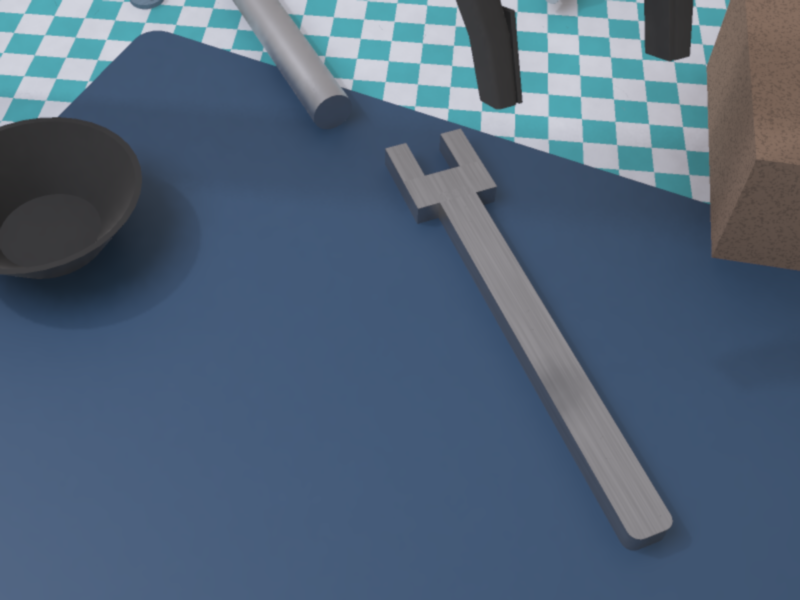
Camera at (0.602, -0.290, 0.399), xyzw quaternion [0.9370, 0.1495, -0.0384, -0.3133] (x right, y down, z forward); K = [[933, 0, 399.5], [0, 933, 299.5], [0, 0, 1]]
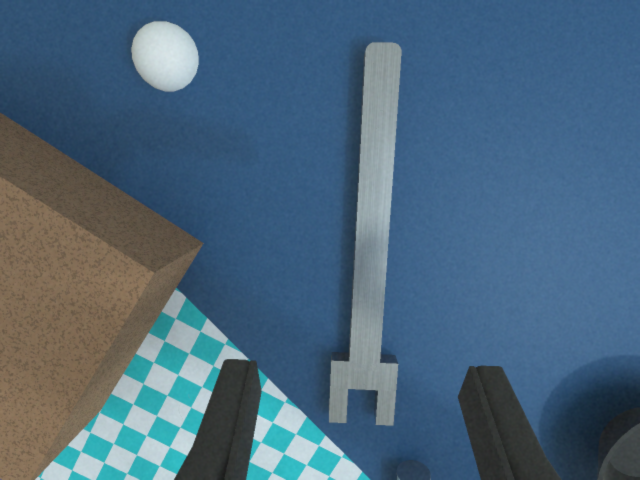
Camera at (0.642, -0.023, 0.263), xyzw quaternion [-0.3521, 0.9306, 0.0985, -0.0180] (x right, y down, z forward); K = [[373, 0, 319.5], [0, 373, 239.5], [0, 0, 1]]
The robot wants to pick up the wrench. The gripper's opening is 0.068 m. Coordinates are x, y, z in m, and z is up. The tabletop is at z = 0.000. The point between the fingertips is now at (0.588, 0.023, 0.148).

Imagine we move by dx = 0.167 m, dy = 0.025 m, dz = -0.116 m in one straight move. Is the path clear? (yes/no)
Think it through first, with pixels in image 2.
Path of the gripper's tip: (360, 378) to (114, 129)
Height above the table: 0.148 m to 0.033 m
After 0.169 m, a finger hits the box at (28, 194).
Answer: no
